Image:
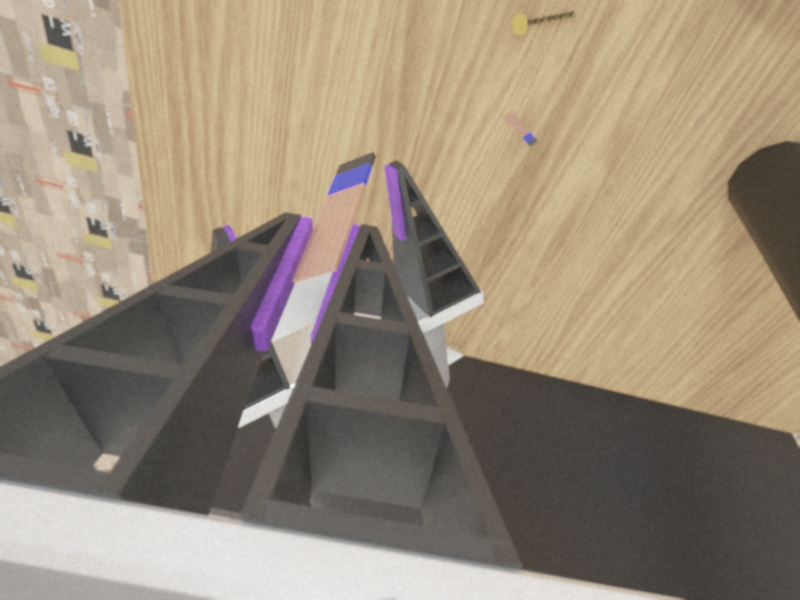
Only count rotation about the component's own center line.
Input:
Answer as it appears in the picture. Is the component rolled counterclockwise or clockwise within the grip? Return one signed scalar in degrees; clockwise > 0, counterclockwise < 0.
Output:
-31
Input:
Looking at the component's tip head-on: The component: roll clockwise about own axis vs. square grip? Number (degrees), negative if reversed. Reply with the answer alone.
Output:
31
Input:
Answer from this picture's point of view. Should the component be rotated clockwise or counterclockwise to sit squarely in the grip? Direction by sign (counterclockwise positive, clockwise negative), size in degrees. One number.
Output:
-31
